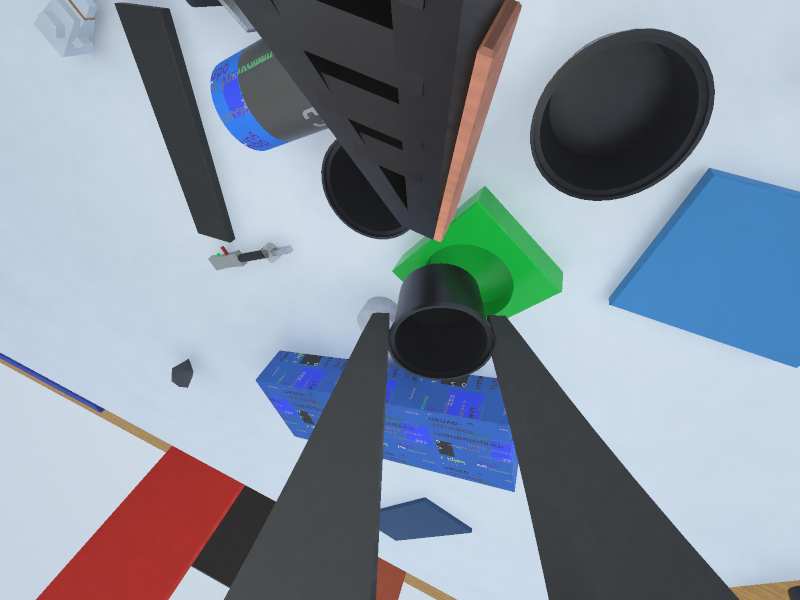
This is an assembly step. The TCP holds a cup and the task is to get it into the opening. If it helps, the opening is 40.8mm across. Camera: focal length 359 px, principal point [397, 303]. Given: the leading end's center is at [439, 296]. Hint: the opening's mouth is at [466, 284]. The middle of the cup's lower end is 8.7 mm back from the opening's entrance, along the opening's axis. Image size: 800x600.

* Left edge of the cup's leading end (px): [400, 288]
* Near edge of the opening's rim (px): [482, 248]
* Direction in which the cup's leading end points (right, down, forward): [0.08, -0.64, 0.77]
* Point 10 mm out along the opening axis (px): [461, 297]
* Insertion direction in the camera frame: [0.36, -0.62, 0.70]
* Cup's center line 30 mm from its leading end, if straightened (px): [418, 343]
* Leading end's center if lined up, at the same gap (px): [461, 295]
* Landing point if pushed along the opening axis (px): [444, 285]
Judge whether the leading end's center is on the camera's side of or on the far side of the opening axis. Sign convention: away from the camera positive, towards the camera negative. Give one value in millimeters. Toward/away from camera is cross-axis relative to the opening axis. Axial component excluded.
6
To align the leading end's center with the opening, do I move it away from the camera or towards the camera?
Towards
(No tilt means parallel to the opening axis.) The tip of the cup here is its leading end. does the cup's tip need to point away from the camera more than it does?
no
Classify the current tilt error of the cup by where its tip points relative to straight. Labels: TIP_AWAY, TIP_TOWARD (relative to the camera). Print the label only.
TIP_AWAY
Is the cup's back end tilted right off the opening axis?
Yes
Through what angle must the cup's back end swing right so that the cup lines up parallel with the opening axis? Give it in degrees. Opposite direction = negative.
-16
